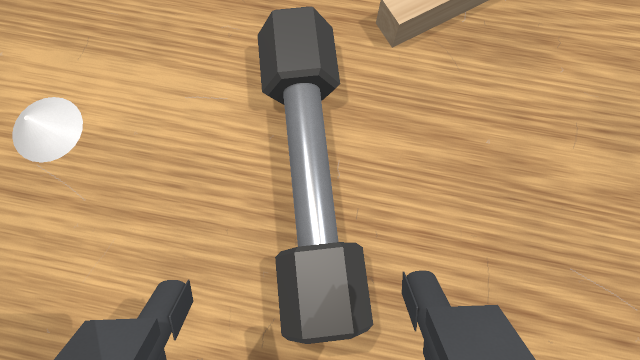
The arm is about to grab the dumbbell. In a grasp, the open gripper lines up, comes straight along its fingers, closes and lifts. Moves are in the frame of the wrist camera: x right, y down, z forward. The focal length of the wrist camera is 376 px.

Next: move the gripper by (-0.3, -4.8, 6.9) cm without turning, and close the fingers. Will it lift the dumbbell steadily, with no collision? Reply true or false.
false
